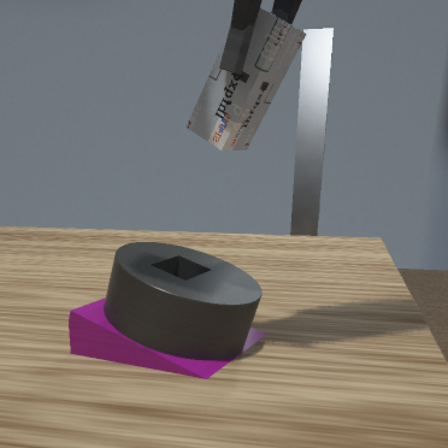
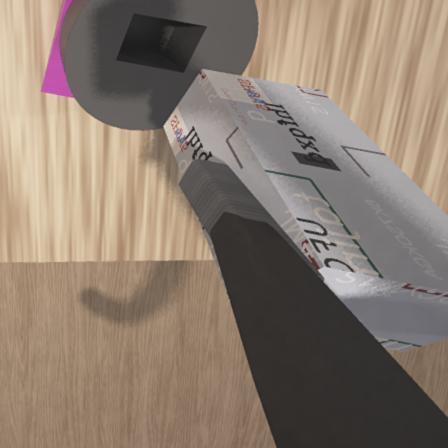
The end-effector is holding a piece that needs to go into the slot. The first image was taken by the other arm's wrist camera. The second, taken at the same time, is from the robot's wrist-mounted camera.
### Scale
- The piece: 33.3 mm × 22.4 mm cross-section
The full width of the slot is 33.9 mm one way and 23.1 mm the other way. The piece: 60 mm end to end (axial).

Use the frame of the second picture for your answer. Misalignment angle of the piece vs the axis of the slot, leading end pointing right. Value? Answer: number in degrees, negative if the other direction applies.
1
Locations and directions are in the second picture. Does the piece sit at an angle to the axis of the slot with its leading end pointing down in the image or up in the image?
Up
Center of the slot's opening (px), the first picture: (182, 267)
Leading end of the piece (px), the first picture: (217, 139)
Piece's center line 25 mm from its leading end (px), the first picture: (240, 91)
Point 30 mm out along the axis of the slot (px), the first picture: (196, 216)
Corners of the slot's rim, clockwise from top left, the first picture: (150, 264), (178, 255), (211, 269), (185, 280)
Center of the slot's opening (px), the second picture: (159, 44)
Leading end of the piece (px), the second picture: (236, 109)
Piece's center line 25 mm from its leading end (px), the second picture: (275, 170)
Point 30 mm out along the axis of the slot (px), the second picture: (183, 64)
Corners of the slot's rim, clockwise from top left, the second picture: (133, 13), (207, 26), (183, 72), (115, 60)
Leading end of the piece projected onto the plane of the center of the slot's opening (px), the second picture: (159, 43)
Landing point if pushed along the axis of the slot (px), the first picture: (181, 267)
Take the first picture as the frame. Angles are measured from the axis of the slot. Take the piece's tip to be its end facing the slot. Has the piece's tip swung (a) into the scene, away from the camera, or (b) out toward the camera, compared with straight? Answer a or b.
a
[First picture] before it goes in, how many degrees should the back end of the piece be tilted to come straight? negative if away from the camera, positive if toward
-5°
